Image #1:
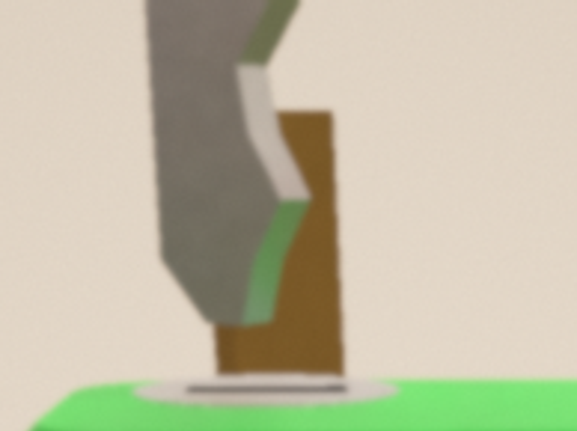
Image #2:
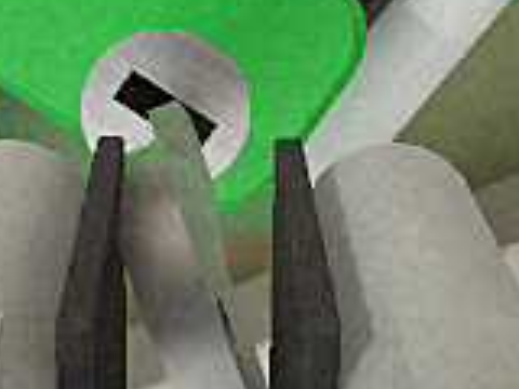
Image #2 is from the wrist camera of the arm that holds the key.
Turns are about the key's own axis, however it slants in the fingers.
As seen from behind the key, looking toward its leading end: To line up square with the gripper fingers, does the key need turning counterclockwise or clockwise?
clockwise
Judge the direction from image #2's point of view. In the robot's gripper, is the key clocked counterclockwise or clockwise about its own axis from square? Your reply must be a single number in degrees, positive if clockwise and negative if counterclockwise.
-21
